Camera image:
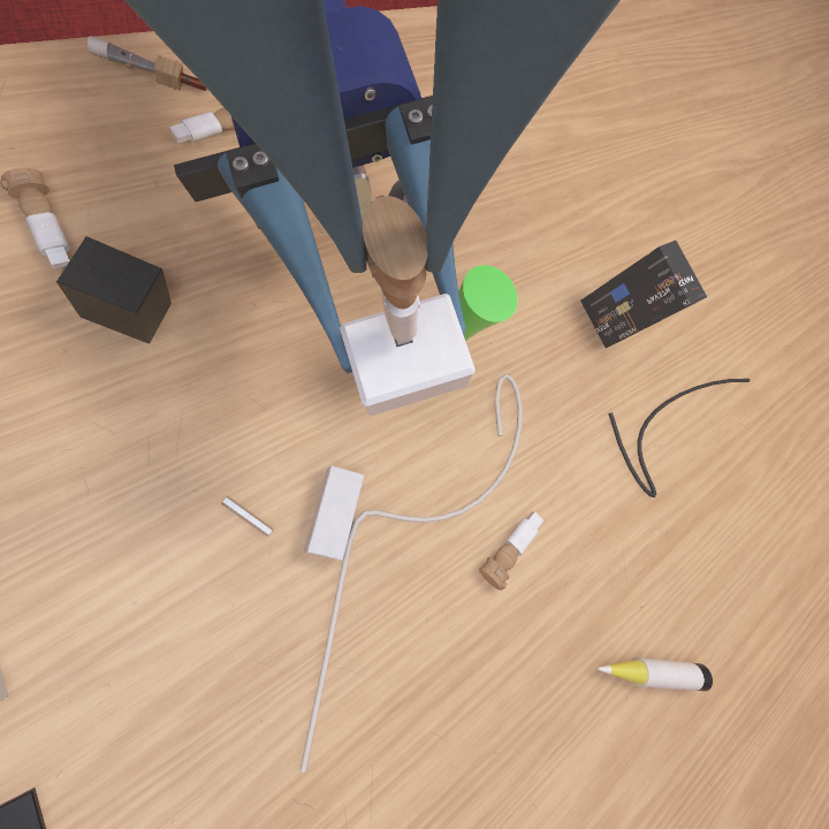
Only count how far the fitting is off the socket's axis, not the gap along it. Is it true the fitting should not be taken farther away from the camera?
No

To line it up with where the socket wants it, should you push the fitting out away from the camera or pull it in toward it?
Push out

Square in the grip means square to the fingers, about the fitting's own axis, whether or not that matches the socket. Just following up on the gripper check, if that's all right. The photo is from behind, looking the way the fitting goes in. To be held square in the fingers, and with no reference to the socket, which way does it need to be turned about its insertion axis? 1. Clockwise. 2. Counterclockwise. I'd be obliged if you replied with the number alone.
1
